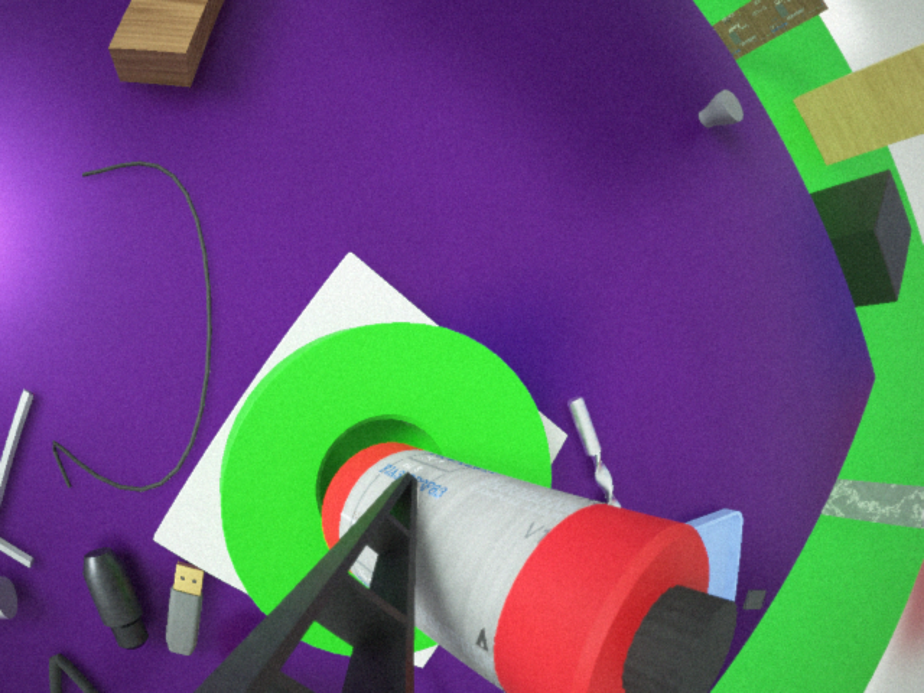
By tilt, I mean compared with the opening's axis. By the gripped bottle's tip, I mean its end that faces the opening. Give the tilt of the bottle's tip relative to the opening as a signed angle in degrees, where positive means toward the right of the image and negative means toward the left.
-10°
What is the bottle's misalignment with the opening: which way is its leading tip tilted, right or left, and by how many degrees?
Left, 10 degrees
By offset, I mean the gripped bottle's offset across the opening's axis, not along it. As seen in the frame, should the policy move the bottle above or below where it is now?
Above
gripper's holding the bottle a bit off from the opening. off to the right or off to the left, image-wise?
to the left
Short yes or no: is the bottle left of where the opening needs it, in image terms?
Yes
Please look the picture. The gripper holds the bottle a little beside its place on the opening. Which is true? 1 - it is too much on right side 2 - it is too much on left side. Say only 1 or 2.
2
